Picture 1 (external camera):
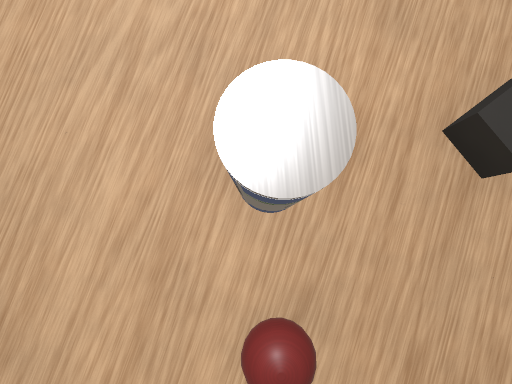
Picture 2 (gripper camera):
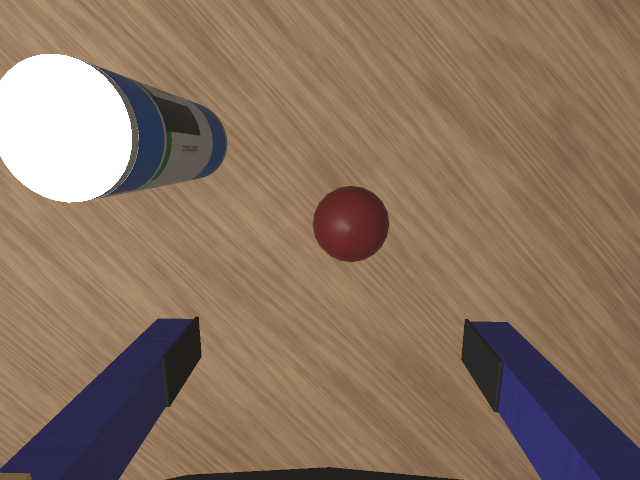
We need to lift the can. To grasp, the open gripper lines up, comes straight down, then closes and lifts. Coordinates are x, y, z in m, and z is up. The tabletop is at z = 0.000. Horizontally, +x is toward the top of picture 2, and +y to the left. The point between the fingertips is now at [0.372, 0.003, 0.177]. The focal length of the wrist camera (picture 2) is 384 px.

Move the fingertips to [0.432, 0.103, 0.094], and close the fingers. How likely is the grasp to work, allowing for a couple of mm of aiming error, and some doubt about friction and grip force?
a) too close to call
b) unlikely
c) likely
c

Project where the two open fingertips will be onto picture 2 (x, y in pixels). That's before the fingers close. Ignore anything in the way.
[39, 136] and [197, 136]

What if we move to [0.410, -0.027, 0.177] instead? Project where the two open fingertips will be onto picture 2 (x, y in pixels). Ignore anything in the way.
[297, 209] and [585, 210]

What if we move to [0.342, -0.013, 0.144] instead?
[272, 369] and [467, 372]

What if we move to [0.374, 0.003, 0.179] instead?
[197, 335] and [466, 338]

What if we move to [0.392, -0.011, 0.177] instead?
[242, 272] and [516, 273]

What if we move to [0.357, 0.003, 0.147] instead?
[229, 336] and [432, 338]

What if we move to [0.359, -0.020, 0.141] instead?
[290, 325] and [488, 327]
